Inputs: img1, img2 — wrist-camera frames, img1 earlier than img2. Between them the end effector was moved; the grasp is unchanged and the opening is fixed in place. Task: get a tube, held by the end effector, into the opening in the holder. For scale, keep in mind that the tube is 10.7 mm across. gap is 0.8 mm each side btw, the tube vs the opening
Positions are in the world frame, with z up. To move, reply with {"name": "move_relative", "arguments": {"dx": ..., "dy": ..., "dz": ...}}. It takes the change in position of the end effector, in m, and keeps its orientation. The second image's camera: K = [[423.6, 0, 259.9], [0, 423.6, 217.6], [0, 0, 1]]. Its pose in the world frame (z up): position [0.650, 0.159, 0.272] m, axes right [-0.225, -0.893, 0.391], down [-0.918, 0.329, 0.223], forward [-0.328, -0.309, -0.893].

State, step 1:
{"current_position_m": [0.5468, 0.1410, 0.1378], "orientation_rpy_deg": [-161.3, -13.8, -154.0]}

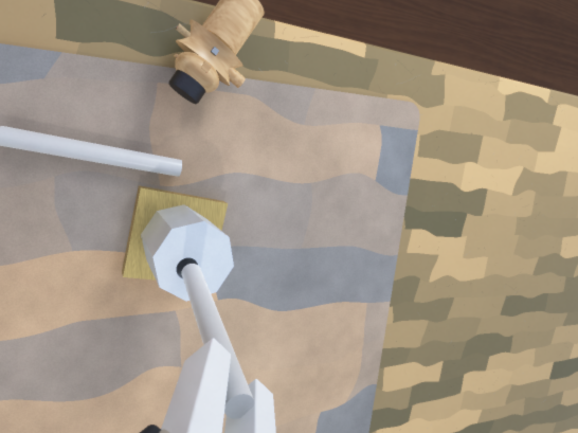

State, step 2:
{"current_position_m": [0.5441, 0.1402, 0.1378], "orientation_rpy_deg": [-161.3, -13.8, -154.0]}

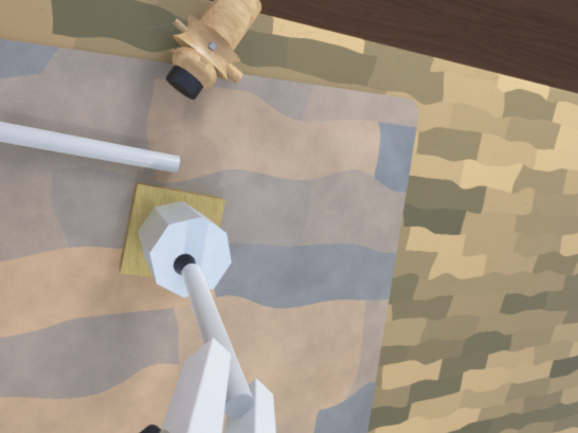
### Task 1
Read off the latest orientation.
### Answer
[-161.3, -13.8, -154.0]
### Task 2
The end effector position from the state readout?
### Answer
[0.5441, 0.1402, 0.1378]
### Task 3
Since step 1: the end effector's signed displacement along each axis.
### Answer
[-0.0027, -0.0008, 0.0000]
